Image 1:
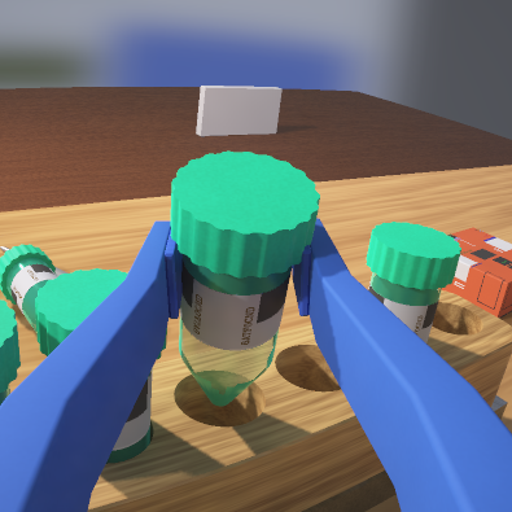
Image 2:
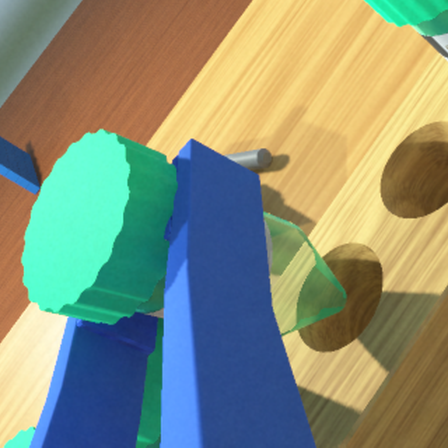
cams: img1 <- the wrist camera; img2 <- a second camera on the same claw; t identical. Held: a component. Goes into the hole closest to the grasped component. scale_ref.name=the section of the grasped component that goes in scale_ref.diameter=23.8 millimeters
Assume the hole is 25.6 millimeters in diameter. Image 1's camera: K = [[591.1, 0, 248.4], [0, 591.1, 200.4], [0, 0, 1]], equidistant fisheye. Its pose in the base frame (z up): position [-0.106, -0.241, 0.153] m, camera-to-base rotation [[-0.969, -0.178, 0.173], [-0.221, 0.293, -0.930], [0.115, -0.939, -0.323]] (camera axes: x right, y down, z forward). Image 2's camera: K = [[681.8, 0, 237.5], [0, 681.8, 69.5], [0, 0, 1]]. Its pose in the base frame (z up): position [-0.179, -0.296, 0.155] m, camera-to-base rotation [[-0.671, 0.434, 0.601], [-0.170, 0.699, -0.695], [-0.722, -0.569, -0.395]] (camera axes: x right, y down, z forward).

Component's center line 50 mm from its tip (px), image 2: (161, 244)
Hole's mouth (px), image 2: (337, 295)
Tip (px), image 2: (335, 298)
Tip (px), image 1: (220, 397)
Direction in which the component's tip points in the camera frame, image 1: [-0.11, 0.82, 0.56]

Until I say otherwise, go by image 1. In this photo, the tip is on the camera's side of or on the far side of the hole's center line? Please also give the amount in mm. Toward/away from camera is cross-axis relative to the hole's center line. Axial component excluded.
Camera's side, 1 mm

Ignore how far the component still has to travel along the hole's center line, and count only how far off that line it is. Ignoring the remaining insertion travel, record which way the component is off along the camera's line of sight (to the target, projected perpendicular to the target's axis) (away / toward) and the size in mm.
Toward, 1 mm
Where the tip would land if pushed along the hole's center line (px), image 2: (338, 300)
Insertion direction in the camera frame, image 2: [0.72, 0.57, 0.40]
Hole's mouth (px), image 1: (220, 396)
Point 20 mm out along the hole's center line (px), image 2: (274, 253)
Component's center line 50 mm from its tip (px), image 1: (237, 260)
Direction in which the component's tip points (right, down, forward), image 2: [0.70, 0.39, 0.59]
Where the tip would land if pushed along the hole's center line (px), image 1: (220, 400)

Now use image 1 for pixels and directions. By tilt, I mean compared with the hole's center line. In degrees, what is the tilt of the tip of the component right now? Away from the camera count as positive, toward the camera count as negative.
+15°
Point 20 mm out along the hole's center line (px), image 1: (227, 337)
